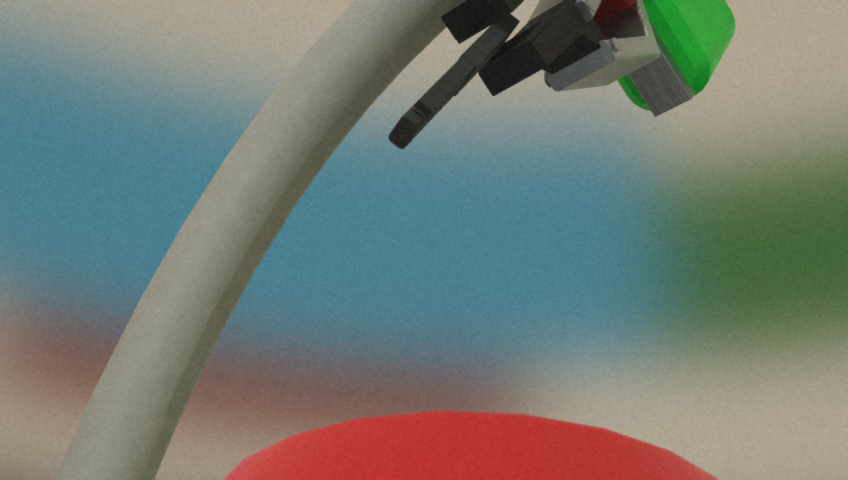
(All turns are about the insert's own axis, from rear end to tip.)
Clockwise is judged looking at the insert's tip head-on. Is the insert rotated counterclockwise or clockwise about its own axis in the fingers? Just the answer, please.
counterclockwise
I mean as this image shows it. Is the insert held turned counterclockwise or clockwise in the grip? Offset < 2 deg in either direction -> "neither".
counterclockwise
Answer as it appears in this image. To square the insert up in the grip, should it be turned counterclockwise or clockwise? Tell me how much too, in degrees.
clockwise, 20.7 deg
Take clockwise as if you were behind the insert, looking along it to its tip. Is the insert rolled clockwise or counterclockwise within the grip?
clockwise
